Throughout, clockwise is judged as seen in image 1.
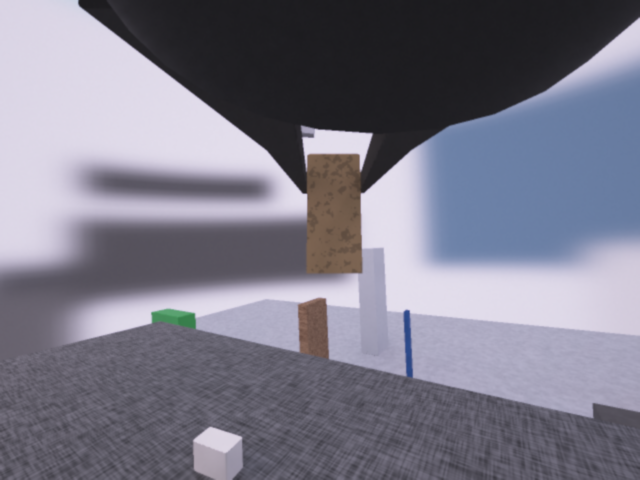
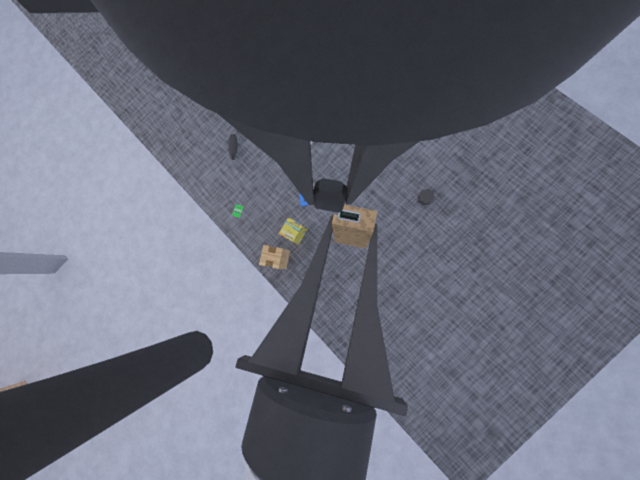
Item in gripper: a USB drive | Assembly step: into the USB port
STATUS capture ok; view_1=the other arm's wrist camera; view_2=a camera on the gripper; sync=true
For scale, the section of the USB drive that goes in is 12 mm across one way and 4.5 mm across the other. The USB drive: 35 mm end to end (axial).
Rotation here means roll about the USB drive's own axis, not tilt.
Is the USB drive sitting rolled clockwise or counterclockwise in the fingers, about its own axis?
Counterclockwise
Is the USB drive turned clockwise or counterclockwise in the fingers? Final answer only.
Counterclockwise
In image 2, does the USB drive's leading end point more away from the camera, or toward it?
Away
